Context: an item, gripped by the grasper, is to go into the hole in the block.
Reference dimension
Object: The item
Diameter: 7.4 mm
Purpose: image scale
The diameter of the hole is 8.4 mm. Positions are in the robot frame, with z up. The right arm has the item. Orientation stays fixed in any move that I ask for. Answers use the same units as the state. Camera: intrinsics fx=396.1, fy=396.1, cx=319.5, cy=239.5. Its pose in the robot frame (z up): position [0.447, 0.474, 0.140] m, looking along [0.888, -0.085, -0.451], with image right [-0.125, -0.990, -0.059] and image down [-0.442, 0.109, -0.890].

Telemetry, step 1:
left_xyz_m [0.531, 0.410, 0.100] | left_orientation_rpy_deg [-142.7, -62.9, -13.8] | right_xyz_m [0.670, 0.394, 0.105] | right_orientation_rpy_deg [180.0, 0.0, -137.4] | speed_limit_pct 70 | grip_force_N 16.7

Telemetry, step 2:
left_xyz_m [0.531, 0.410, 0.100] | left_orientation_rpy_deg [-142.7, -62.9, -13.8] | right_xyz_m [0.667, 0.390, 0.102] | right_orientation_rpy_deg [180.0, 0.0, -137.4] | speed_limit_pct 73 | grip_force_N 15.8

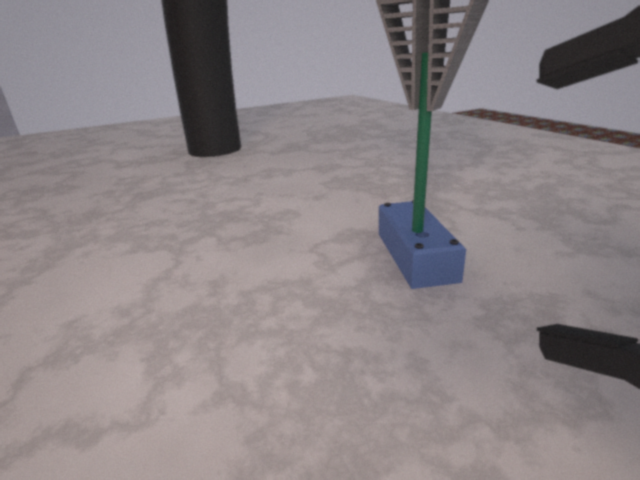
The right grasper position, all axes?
[0.667, 0.390, 0.102]

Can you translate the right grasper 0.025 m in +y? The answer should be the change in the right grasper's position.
[0.000, 0.025, 0.000]
